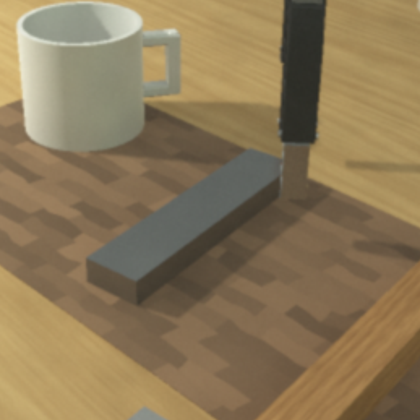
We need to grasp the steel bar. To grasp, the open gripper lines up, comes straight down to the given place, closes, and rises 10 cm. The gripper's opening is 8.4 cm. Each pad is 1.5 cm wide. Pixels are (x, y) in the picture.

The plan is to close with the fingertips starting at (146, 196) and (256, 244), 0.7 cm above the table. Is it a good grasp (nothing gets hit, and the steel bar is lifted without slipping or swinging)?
Yes.
